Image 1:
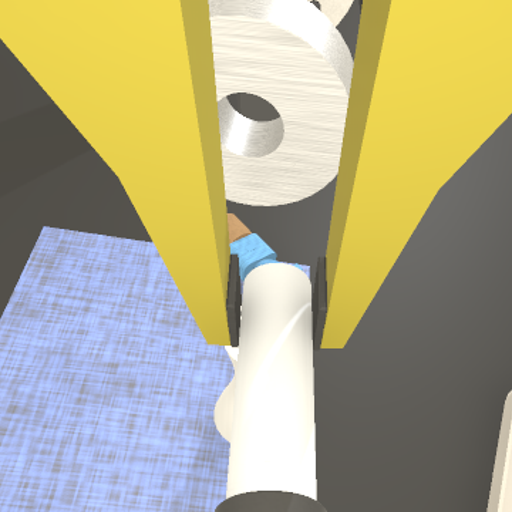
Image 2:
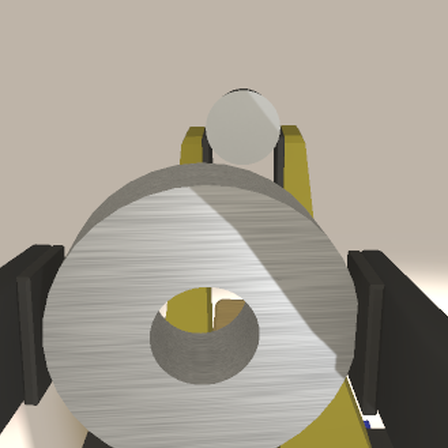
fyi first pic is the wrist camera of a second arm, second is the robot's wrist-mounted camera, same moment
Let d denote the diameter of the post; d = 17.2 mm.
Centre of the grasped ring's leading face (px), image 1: (247, 126)
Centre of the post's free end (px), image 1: (277, 287)
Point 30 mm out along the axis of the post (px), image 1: (279, 212)
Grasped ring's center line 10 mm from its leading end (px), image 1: (254, 101)
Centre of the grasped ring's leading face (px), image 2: (201, 291)
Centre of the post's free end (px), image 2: (242, 128)
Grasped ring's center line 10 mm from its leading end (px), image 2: (203, 321)
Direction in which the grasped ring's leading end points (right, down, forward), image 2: [-0.08, -0.23, 0.97]
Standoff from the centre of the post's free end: 24.3 mm
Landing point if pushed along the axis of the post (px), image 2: (209, 251)
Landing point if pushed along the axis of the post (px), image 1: (241, 188)
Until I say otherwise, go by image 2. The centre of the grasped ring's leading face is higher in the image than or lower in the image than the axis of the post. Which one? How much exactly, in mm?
Lower, 29.7 mm
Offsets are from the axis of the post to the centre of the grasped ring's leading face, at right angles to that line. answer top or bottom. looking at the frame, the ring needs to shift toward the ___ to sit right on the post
top
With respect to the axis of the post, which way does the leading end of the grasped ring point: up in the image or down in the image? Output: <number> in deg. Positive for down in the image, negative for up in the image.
-6
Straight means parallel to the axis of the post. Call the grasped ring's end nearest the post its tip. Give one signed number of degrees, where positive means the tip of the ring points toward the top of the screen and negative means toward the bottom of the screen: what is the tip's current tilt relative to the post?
6
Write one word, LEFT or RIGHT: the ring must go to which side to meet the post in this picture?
RIGHT
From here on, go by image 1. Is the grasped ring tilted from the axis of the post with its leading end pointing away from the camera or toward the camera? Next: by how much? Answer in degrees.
Away, 6 deg
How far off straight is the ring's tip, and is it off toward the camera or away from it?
6°, away from the camera
